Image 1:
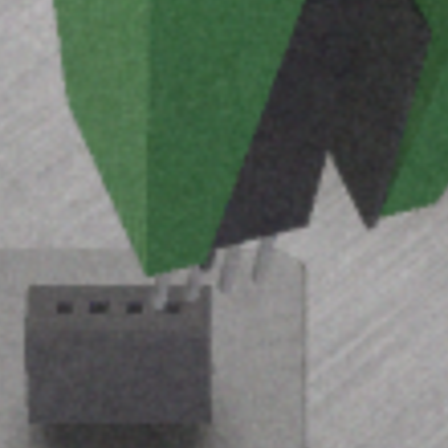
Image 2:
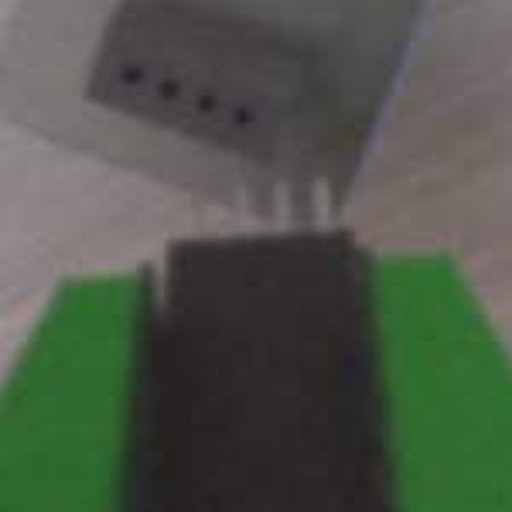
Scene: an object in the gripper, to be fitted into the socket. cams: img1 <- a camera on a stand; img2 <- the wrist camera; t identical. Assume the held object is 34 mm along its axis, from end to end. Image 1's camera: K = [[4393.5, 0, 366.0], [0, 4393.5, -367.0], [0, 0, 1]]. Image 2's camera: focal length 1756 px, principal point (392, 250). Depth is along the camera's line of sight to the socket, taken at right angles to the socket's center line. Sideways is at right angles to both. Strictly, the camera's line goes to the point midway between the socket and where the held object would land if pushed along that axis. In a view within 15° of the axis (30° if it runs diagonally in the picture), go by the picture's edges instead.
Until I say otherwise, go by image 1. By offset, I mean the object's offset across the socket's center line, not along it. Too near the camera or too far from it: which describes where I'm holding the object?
Too near the camera.

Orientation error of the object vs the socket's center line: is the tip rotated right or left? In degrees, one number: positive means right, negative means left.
-9

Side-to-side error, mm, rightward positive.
6 mm

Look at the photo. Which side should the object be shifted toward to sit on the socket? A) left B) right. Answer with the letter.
A

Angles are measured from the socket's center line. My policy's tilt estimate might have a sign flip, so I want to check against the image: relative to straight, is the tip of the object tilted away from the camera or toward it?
The tip is tilted away from the camera.

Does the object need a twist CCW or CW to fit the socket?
It needs a 24° twist CW.

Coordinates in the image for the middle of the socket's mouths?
(117, 307)

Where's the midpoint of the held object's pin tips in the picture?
(207, 292)

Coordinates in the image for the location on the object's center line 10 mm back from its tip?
(228, 207)

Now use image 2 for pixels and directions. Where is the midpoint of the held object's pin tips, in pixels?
(262, 188)

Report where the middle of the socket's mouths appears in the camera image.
(187, 97)

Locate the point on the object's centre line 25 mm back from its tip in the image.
(266, 444)

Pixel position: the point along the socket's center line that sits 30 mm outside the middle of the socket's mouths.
(114, 258)

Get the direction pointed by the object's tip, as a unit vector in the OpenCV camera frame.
[-0.07, -0.57, 0.82]

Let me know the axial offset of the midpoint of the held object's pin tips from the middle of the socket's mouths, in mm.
4 mm

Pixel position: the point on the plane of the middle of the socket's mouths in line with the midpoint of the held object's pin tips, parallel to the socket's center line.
(266, 169)

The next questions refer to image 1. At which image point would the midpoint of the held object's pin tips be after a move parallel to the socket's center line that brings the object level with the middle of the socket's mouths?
(208, 333)

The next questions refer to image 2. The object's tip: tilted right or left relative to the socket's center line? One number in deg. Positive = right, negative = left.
-9
